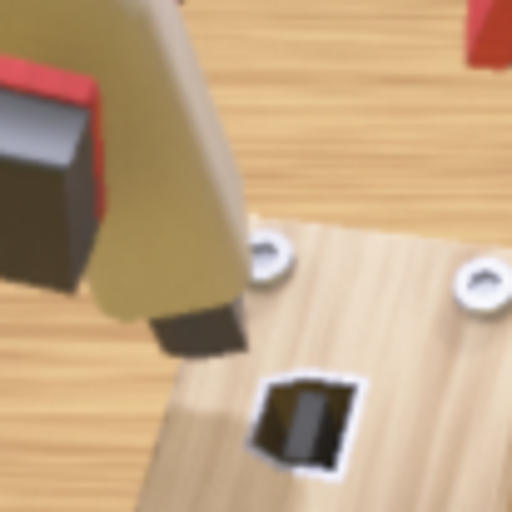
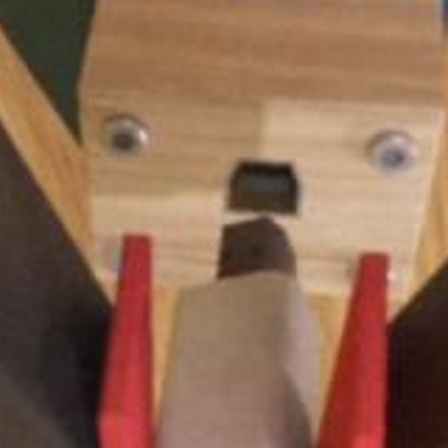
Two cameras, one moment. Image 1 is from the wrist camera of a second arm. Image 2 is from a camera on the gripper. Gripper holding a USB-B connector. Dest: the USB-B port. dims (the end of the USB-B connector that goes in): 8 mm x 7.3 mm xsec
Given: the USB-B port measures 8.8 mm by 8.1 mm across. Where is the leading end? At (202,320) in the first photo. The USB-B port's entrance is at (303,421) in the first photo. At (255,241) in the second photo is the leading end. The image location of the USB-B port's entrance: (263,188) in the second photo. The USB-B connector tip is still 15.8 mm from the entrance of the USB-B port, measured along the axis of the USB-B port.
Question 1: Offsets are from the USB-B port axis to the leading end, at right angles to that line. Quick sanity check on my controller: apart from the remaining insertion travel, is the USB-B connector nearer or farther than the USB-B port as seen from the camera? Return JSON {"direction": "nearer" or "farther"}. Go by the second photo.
{"direction": "nearer"}
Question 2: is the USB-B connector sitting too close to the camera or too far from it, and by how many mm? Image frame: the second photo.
too close to the camera, 5.6 mm
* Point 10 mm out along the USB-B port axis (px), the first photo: (281,361)
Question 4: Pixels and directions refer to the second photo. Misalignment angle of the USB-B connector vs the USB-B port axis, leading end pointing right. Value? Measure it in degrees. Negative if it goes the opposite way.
1
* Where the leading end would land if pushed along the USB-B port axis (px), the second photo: (262,152)
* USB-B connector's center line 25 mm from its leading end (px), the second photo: (238,406)
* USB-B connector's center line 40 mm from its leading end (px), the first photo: (82,30)
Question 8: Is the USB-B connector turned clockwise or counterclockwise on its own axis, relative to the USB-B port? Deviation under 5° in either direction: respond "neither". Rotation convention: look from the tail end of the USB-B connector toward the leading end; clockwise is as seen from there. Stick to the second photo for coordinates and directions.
Counterclockwise
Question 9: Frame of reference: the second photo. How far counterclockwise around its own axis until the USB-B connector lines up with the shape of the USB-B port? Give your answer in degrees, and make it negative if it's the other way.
-21
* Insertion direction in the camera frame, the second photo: [0.11, -0.81, 0.58]
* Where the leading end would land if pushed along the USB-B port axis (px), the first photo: (240,416)
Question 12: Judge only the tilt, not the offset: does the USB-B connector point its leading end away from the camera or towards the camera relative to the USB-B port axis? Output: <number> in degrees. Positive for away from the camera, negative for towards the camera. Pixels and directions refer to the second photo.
0
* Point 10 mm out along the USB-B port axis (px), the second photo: (259,243)
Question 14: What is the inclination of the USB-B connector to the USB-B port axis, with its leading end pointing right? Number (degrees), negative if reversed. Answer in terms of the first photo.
1
